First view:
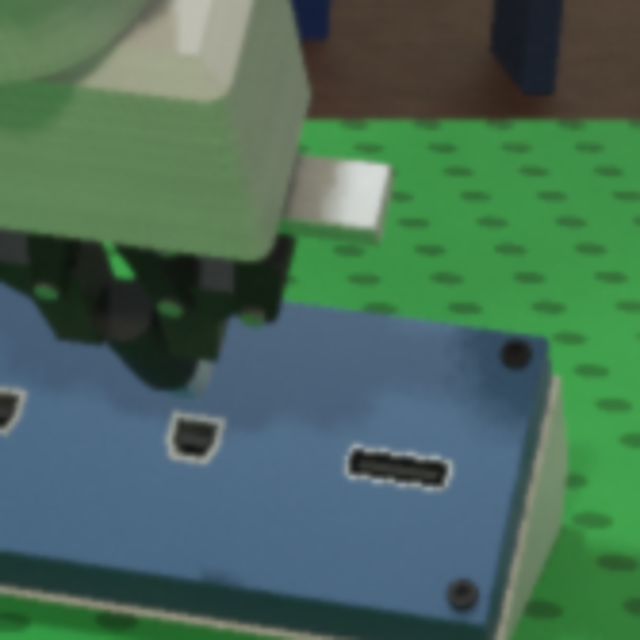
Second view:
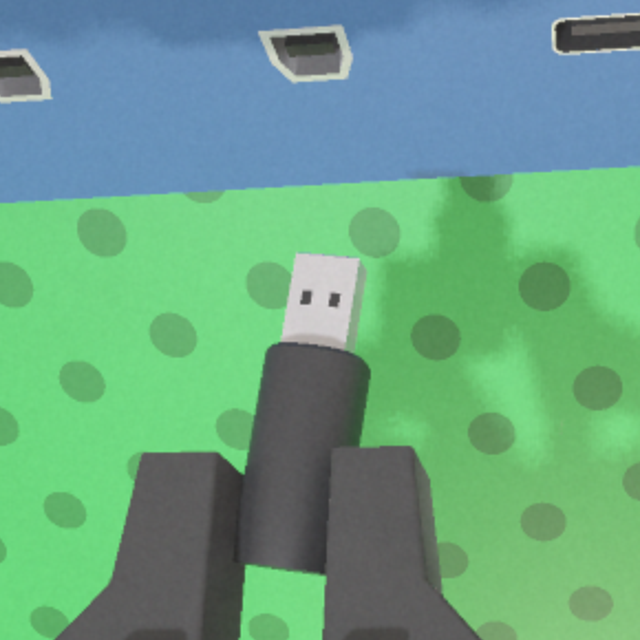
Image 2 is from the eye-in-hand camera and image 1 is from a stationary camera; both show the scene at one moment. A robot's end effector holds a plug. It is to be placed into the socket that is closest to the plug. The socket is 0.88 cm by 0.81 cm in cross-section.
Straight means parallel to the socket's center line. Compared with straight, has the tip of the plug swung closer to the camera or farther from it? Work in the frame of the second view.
closer
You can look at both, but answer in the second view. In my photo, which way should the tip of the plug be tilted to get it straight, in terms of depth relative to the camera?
Away from the camera
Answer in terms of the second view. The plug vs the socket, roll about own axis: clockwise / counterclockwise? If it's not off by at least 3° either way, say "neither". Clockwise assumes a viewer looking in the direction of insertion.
neither
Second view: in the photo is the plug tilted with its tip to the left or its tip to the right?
right
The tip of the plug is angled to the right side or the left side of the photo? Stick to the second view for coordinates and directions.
It is angled to the right side.
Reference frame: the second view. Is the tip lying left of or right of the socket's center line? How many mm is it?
Right, 5.0 mm
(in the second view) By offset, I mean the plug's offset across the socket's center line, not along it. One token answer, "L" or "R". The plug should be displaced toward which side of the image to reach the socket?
L
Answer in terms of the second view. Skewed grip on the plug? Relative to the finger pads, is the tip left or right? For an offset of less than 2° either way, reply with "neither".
Right
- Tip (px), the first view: (190, 381)
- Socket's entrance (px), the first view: (193, 438)
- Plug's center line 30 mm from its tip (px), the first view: (138, 325)
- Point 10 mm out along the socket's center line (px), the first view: (186, 416)
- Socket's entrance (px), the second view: (310, 55)
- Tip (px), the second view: (335, 264)
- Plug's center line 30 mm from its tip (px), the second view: (296, 501)
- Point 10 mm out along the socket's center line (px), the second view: (305, 118)
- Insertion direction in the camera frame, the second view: [0.01, -0.94, 0.33]
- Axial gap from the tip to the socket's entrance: 30.3 mm
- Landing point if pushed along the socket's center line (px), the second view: (347, 63)
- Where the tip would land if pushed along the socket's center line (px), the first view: (212, 451)
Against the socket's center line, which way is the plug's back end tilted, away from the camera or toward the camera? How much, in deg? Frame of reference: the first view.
Toward, 3°
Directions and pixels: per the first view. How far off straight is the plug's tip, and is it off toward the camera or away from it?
3°, away from the camera
